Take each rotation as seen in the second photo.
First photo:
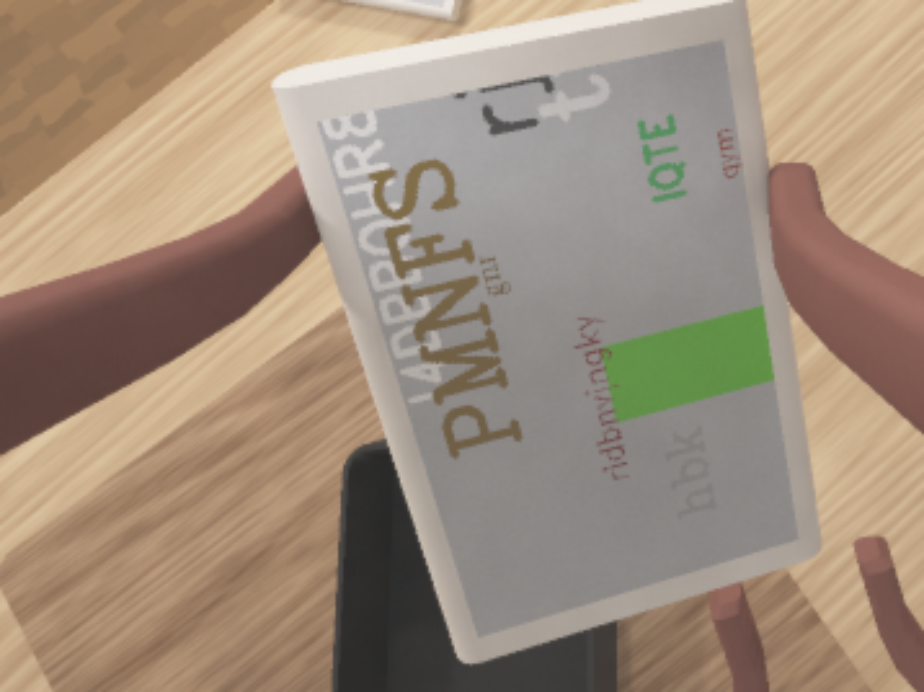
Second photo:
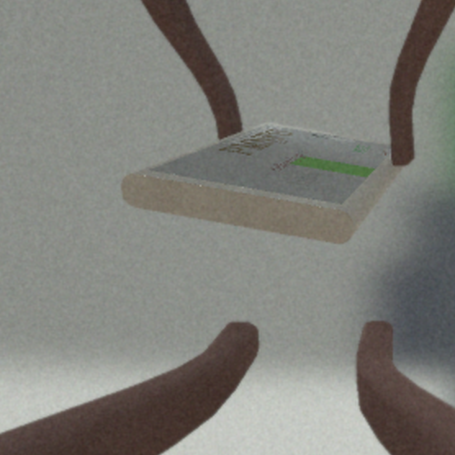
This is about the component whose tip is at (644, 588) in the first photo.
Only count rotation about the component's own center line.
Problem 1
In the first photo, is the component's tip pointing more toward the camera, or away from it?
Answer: Away
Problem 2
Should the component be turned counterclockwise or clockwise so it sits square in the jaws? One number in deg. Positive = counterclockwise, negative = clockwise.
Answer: 13
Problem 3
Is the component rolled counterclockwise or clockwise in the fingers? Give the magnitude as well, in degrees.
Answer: Clockwise, 13 degrees
